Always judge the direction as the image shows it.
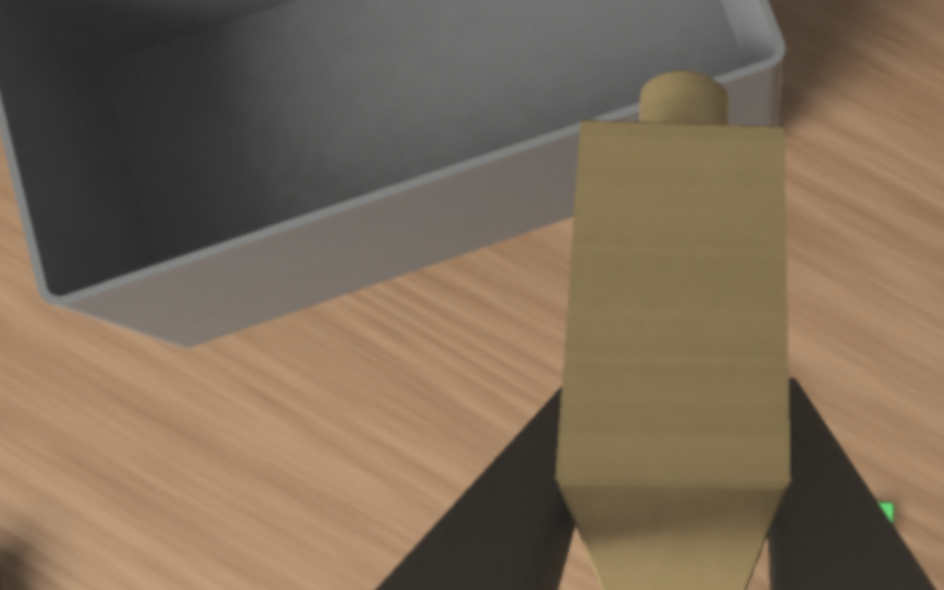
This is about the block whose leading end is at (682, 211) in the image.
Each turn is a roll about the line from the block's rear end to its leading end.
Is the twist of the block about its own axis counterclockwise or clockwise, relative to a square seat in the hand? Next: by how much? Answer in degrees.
Clockwise, 4°
